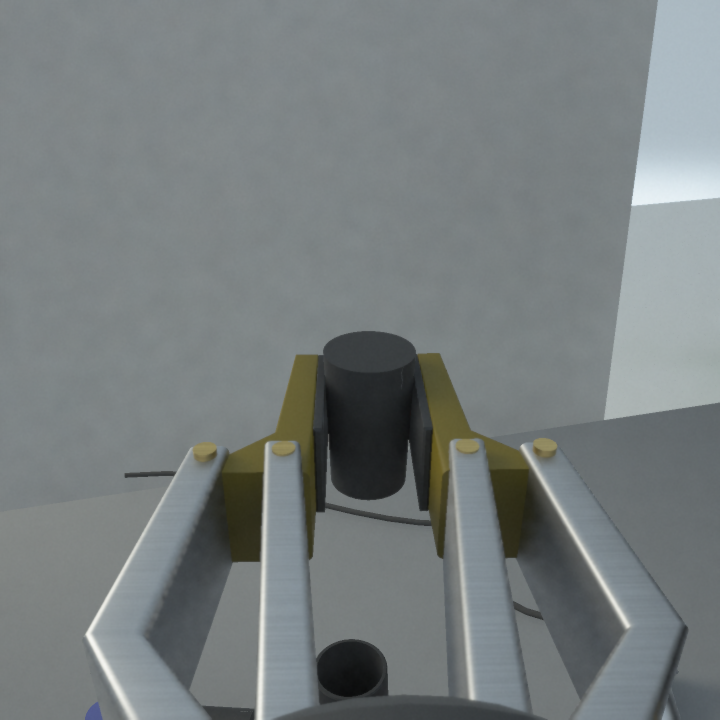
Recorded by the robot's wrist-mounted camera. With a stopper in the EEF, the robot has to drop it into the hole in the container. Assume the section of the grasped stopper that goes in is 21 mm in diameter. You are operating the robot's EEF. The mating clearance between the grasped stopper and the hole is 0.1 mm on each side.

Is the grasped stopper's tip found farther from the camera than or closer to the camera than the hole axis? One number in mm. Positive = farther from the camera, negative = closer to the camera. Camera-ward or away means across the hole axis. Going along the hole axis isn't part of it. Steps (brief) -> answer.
Bottom at [368, 476], hole at [349, 667]
Gap along the axis ≈ 75.7 mm
Pushed straight in, it lands at [376, 679]
Its miss has a component of 12.8 px closer to the camera
Scale that way ≈ 2.67 px/mm
Offset = 12.8 / 2.67 = 4.8 mm
=> -4.8

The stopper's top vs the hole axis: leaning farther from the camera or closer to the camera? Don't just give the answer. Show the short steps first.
If it were straight, the stopper would be seen about 55° from end-on
It's seen about 53° from end-on
Its top leans 55 - 53 = 2° closer to the camera, so its bottom points farther from the camera
=> Closer

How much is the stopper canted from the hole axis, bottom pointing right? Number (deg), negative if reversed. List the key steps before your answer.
Bottom at [368, 476]
30 mm back along its center line: [369, 376]
If it were straight, that would be at [364, 374]
The difference has a component of 4.8 px right
At about 4.08 px/mm, that's 4.8 / 4.08 = 1.2 mm
Its top leans asin(1.2 / 30) = 2° that way, so its bottom points left
=> -2
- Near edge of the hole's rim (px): [350, 696]
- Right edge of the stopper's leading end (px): [405, 475]
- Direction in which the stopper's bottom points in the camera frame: [0.00, 0.89, 0.46]
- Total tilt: 3°
